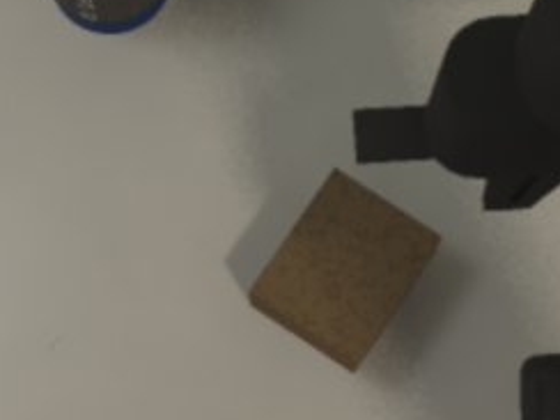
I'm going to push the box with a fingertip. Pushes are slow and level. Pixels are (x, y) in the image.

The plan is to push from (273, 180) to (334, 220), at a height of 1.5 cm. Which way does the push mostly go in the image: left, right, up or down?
right

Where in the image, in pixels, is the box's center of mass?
(344, 271)

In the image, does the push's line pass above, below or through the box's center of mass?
Above it

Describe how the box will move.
It slides, and turns clockwise by about 20° (seen from above).
